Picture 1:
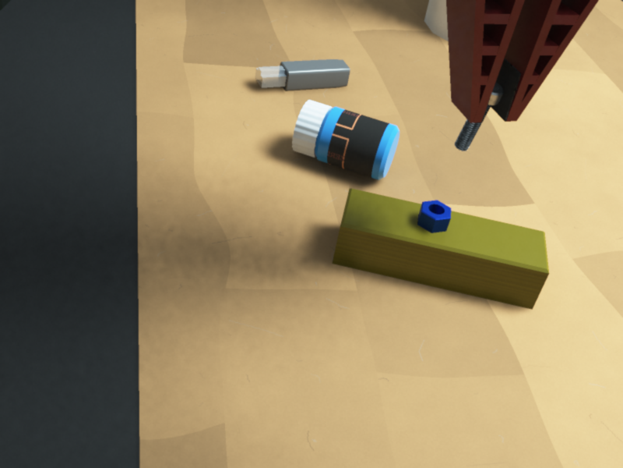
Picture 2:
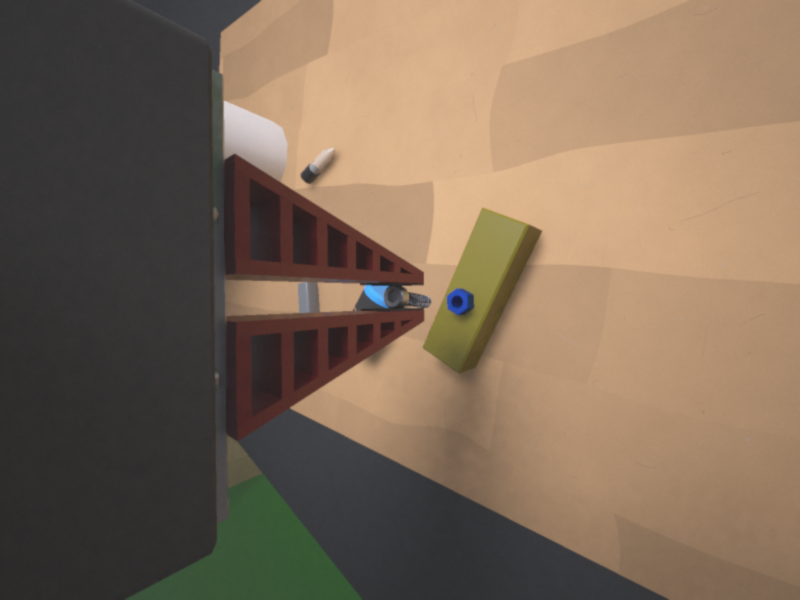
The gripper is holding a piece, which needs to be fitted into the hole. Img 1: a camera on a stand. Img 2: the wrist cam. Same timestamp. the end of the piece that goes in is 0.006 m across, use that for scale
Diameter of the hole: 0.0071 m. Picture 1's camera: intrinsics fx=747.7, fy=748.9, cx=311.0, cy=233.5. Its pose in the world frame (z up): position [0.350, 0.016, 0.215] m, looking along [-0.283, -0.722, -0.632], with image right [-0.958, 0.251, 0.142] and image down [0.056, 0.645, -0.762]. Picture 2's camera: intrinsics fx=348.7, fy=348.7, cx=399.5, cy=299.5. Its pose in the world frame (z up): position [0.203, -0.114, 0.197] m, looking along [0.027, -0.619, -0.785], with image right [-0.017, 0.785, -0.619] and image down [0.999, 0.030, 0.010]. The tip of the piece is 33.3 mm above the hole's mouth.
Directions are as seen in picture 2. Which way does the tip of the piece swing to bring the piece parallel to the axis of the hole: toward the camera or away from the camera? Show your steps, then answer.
If it were straight, the piece would be seen about 34° from end-on
It's seen about 27° from end-on
Its rear end leans 34 - 27 = 7° toward the camera, so its tip points away from the camera
So: toward
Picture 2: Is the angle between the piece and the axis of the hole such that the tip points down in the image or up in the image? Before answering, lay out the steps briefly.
Tip at (425, 301)
20 mm back along its center line: (404, 298)
If it were straight, that would be at (398, 302)
The difference has a component of 4.1 px up in the image
At about 2.42 px/mm, that's 4.1 / 2.42 = 1.7 mm
Its rear end leans asin(1.7 / 20) = 5° that way, so its tip points down in the image
So: down
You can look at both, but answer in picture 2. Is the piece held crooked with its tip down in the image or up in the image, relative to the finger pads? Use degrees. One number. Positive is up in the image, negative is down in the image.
-5
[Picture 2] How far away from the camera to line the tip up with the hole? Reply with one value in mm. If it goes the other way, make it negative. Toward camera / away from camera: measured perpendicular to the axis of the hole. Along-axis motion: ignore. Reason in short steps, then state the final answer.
Picture 2: tip at (425, 301), hole at (456, 301)
Picture 1: tip at (460, 146), hole at (436, 209)
Let g be the gap along the axis, d the offset away from picture 2's camera, and s the offset downward in picture 2
s ≈ -0.4 mm
In picture 2 it looks 14.1 mm out along the axis: 0.48 g + 0.87 d = 14.1
In picture 1 it looks 26.3 mm out along the axis: 0.82 g + 0.47 d - 0.34 s = 26.3
Solving: g = 33.1 mm, d = -2.0 mm
So: 2.0
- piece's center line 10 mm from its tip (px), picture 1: (471, 127)
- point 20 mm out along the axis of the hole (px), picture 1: (448, 170)
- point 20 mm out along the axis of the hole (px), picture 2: (437, 302)
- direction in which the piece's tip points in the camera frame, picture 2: [0.51, 0.08, 0.86]
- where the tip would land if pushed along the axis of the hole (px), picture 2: (460, 301)
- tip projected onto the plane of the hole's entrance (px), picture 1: (439, 212)
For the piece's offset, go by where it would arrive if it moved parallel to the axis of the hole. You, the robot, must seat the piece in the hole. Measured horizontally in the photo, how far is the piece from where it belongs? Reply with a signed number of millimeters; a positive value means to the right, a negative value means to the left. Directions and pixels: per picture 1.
+1.7 mm
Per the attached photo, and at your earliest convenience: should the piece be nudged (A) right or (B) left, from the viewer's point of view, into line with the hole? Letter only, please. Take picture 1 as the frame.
B
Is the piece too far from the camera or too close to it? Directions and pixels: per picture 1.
Too close to the camera, by 1.7 mm.
